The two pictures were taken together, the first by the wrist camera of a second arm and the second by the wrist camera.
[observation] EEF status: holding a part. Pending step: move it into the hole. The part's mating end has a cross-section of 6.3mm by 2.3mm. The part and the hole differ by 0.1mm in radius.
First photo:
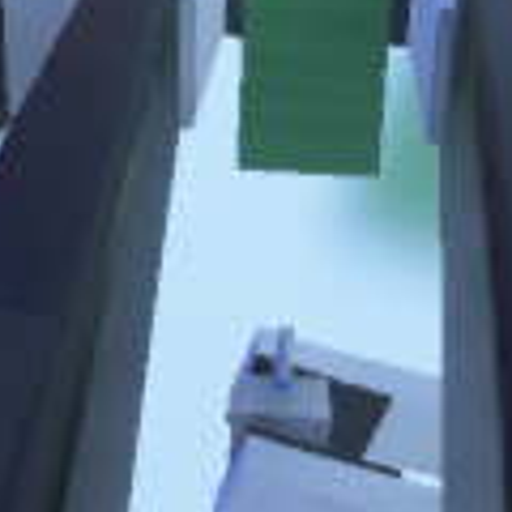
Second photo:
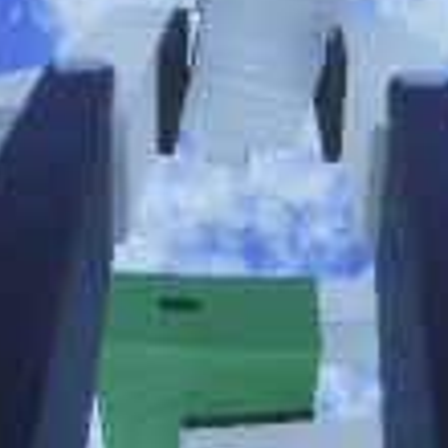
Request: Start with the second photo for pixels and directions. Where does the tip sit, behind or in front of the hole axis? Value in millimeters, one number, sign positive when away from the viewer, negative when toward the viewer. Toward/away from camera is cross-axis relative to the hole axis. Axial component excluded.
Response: 0
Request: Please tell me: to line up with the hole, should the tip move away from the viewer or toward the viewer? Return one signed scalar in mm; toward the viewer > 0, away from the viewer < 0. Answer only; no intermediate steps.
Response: 0
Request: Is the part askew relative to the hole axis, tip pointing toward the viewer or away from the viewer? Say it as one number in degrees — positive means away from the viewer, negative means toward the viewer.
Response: 1
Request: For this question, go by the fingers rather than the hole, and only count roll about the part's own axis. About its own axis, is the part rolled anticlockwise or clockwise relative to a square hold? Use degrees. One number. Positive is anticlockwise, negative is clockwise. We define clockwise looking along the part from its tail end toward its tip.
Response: 0
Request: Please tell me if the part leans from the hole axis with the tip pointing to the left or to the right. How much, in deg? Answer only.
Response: 11° left
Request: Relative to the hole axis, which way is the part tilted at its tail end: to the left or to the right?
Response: Right
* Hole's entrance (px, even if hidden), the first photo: (303, 120)
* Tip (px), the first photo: (285, 332)
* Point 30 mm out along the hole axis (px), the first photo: (291, 316)
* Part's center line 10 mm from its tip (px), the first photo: (281, 397)
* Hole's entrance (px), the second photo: (179, 304)
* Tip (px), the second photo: (224, 164)
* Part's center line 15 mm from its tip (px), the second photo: (248, 78)
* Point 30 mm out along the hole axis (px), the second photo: (176, 160)
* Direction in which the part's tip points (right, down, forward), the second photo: [-0.21, 0.84, 0.49]
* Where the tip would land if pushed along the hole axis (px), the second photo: (221, 302)
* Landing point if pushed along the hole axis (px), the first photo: (297, 135)
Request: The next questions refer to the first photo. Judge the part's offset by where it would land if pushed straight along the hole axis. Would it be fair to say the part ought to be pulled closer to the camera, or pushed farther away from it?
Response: pushed
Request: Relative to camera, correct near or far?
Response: Far
